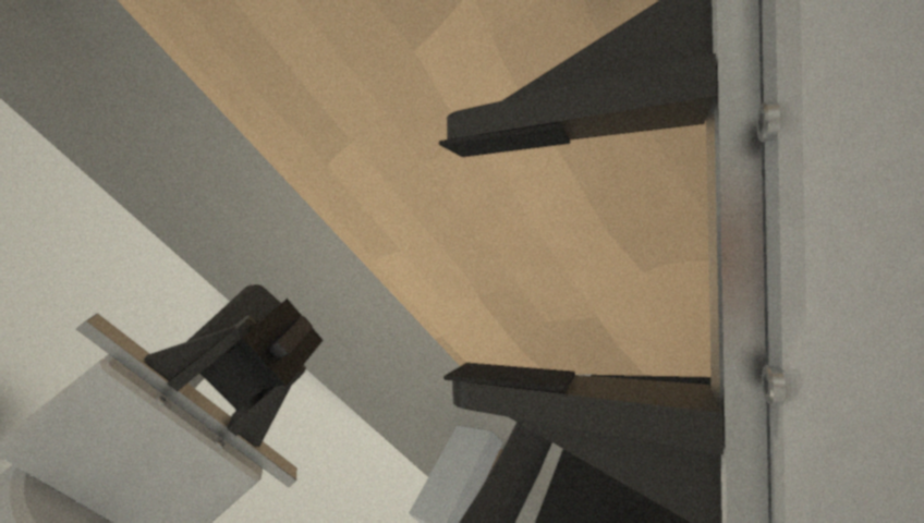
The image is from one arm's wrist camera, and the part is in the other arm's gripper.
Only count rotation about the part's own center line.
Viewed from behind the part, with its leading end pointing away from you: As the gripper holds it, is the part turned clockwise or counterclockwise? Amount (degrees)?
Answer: Counterclockwise, 7°
